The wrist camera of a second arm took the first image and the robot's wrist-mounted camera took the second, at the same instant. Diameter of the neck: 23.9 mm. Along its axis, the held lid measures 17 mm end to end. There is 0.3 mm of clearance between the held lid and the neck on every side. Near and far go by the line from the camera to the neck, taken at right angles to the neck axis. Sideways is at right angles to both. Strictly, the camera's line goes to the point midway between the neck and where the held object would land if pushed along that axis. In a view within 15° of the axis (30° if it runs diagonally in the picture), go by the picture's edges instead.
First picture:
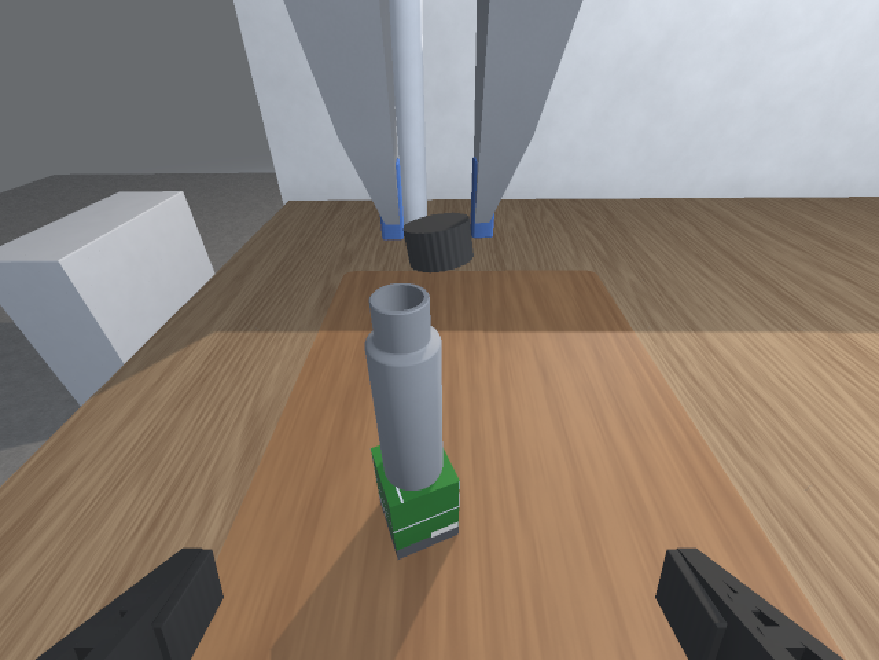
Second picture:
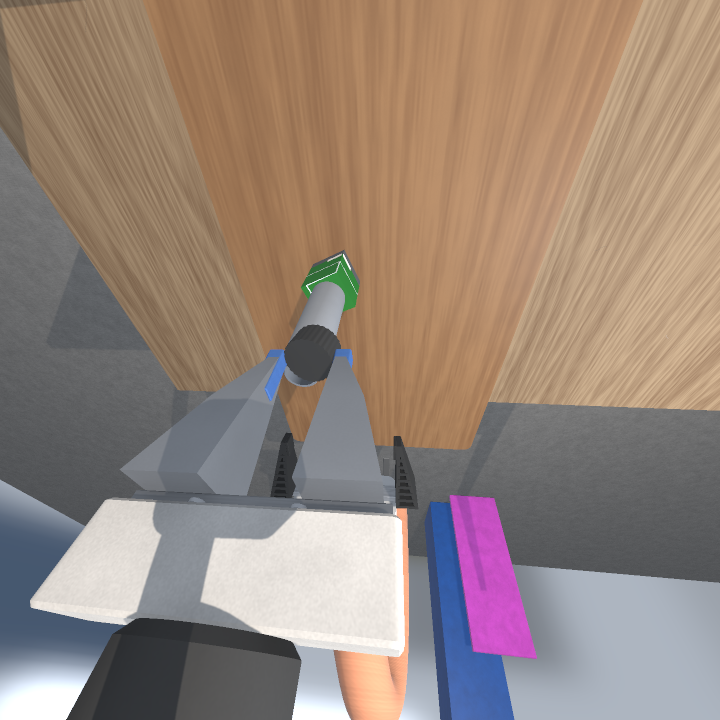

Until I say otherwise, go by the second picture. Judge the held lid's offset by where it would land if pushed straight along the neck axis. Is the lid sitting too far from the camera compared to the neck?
No
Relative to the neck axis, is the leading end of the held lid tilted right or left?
right
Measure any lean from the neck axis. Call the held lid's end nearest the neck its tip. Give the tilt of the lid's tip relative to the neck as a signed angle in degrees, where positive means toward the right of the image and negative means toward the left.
+10°
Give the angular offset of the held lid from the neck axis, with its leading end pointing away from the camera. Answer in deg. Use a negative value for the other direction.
2
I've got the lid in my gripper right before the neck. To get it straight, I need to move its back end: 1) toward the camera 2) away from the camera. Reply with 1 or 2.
2
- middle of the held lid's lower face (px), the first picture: (441, 259)
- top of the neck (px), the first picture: (399, 297)
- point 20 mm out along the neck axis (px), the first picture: (395, 250)
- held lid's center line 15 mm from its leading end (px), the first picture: (436, 226)
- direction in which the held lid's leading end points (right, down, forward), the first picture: [0.15, 0.85, 0.50]
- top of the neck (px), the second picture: (301, 375)
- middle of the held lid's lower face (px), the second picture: (318, 345)
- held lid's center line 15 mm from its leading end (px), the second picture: (309, 359)
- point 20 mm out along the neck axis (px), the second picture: (293, 397)
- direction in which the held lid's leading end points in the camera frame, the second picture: [0.23, -0.56, 0.79]
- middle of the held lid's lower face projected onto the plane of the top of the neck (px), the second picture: (319, 343)
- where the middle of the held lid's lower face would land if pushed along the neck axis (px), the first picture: (441, 265)
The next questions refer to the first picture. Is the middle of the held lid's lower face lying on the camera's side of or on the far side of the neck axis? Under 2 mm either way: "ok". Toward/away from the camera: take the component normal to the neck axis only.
far side
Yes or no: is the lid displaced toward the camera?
No
